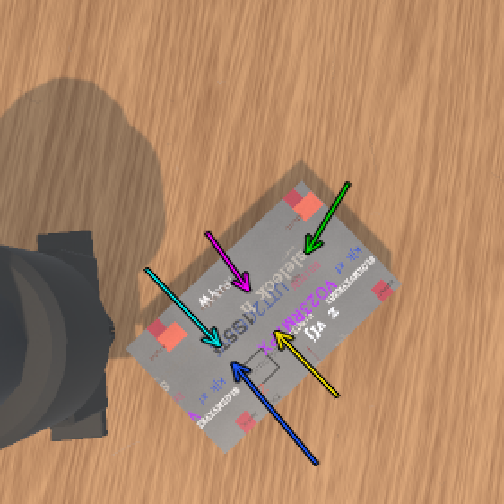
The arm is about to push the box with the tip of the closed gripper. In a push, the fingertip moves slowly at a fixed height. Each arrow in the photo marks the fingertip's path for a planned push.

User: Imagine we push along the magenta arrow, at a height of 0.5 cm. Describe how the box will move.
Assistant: It slides along with almost no turn.
